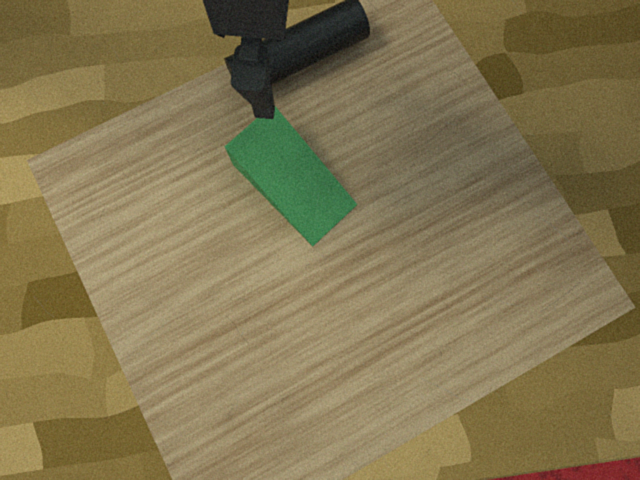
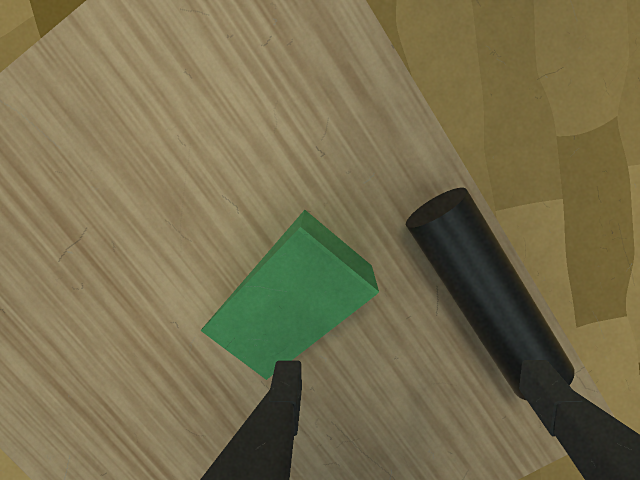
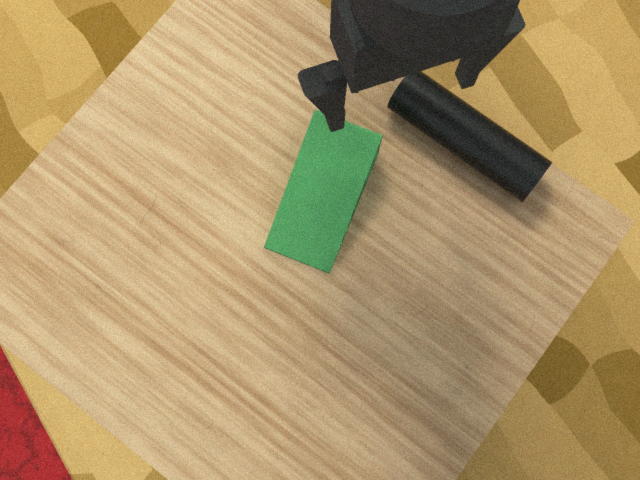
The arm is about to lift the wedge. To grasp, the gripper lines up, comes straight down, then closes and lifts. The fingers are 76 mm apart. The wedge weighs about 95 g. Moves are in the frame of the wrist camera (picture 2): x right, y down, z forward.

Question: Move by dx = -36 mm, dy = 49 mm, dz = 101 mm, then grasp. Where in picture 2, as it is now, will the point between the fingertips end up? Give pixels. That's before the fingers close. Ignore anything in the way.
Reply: (312, 409)

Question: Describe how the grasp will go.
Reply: The fingers miss it, and close on air.

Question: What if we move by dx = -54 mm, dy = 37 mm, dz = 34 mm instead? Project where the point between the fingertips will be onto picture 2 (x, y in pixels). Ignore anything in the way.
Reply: (266, 440)

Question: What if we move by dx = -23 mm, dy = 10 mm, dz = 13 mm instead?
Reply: (341, 392)

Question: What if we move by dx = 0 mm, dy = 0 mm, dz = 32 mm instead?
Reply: (395, 352)

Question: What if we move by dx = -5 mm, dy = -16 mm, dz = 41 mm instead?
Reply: (380, 312)
